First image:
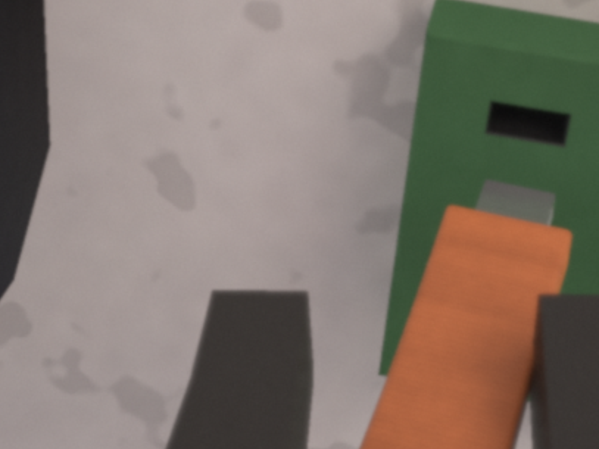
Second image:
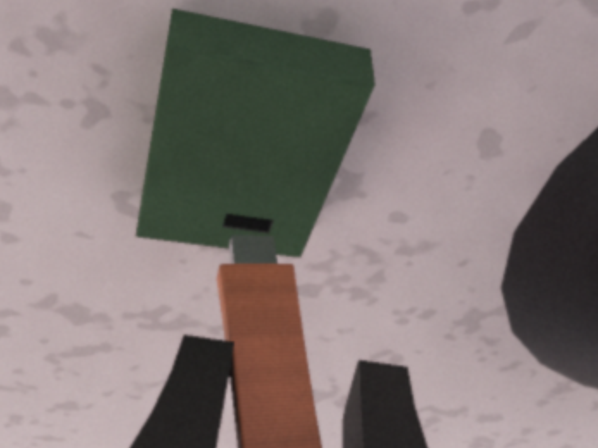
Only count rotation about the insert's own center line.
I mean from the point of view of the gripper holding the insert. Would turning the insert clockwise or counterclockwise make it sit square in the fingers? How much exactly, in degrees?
3° counterclockwise
